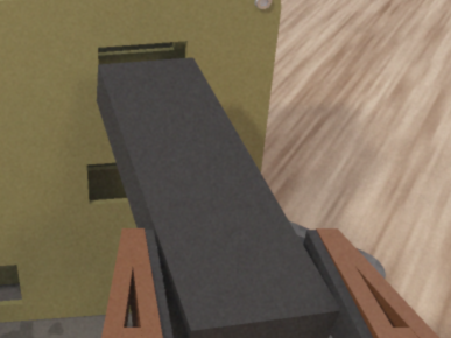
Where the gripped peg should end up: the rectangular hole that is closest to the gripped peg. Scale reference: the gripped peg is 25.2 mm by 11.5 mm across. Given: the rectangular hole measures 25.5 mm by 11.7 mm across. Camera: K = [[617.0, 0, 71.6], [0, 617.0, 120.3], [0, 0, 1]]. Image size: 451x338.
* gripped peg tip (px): (144, 79)
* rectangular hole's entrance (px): (142, 62)
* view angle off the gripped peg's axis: 37°
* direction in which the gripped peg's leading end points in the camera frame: [-0.16, -0.61, 0.78]
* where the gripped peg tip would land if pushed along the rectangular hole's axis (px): (136, 52)
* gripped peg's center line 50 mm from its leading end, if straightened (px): (180, 200)
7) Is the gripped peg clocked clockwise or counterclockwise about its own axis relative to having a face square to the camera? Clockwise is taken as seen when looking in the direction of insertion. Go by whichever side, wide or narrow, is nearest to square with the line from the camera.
clockwise
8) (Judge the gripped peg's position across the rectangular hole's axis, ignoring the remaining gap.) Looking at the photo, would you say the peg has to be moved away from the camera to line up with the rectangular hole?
Yes
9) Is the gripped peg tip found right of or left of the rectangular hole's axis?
left
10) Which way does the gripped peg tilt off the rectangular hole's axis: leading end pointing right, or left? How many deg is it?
left, 4°
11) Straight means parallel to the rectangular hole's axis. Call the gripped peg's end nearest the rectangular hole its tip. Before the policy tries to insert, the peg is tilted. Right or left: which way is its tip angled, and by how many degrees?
Left, 4 degrees
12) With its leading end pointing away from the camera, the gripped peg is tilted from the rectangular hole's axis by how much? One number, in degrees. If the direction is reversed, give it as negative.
-8
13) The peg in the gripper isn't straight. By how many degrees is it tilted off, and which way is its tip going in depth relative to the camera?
8°, tip toward the camera
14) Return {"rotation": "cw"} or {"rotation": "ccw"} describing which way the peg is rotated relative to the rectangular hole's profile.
{"rotation": "cw"}
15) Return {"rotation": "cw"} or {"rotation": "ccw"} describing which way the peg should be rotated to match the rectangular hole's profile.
{"rotation": "ccw"}
